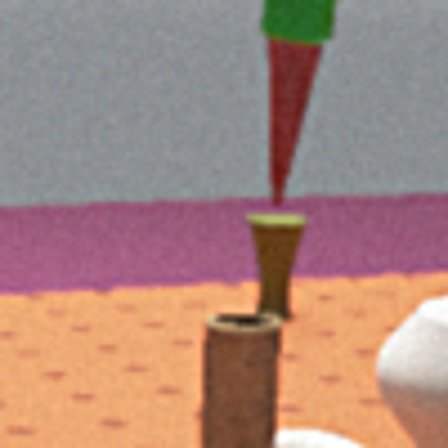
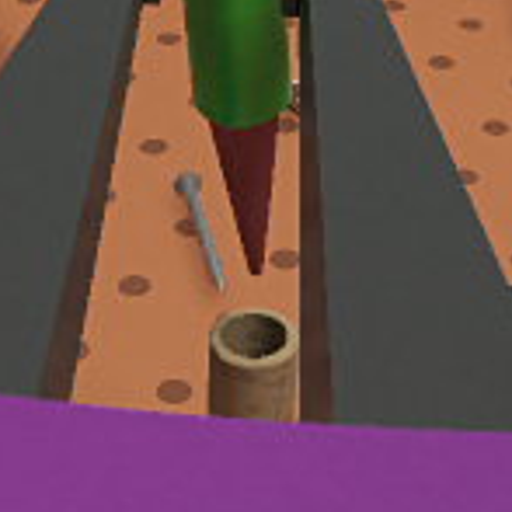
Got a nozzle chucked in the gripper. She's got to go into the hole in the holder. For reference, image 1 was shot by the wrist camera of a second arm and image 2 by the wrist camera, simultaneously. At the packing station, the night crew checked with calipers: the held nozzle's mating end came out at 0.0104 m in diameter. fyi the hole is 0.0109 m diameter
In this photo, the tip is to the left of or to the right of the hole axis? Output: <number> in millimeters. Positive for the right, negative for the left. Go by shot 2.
0
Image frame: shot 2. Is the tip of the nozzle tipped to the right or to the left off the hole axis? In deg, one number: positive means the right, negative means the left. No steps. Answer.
5
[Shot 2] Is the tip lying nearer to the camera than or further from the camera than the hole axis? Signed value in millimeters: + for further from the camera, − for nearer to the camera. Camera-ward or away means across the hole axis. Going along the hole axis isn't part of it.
-8
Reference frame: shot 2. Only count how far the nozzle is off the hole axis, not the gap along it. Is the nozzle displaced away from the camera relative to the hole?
No
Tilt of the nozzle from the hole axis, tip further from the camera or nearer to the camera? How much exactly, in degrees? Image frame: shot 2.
Further, 2 degrees
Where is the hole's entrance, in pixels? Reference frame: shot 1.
(243, 319)
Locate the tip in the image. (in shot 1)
(275, 205)
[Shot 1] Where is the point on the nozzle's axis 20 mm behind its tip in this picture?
(289, 97)
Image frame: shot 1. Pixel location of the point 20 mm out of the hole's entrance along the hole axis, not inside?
(247, 210)
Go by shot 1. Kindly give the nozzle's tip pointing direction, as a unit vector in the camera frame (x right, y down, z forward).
[-0.08, 0.94, 0.33]
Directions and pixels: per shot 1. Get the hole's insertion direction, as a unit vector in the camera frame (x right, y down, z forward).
[0.00, 0.96, 0.29]
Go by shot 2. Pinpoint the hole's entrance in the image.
(254, 335)
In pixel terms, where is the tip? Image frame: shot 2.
(256, 271)
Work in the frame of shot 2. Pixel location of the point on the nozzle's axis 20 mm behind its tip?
(247, 164)
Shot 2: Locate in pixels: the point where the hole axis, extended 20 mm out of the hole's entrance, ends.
(257, 238)
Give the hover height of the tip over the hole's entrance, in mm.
20 mm
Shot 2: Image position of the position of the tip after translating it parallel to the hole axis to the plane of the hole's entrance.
(252, 370)
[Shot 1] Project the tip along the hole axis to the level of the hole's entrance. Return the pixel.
(271, 313)
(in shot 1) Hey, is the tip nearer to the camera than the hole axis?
No
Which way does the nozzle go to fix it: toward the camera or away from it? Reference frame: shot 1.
Toward the camera, 6 mm.
